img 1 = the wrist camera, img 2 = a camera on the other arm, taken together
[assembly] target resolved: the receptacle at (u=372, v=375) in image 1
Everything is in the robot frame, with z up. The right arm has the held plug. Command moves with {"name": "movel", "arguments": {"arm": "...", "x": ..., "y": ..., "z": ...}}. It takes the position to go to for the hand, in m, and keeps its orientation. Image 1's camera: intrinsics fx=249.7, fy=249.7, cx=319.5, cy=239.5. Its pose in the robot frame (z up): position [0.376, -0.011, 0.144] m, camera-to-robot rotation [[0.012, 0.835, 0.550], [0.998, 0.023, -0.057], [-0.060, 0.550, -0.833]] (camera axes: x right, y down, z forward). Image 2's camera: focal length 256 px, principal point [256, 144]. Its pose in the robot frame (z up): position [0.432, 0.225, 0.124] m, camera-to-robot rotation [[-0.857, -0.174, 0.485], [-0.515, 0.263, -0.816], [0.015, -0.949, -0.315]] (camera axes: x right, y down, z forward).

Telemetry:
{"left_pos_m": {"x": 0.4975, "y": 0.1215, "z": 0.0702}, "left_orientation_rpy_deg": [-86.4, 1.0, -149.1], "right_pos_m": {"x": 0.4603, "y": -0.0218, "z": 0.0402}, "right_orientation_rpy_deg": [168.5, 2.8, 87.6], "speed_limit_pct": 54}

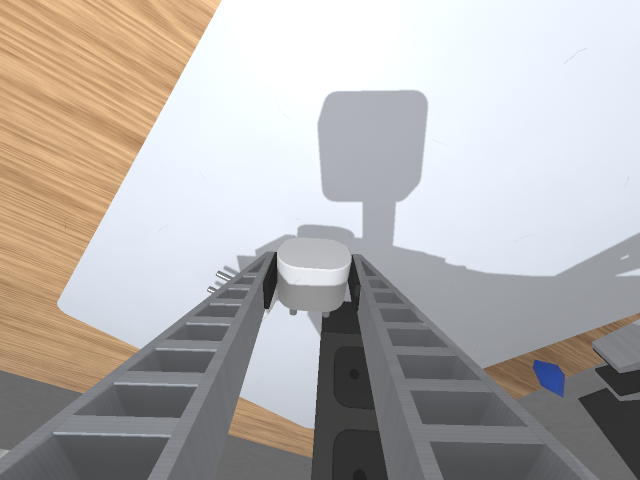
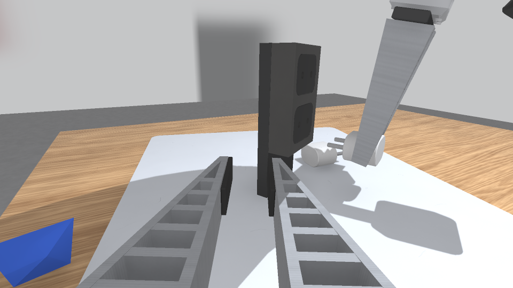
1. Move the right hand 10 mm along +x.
{"name": "movel", "arguments": {"arm": "right", "x": 0.4703, "y": -0.0218, "z": 0.0402}}
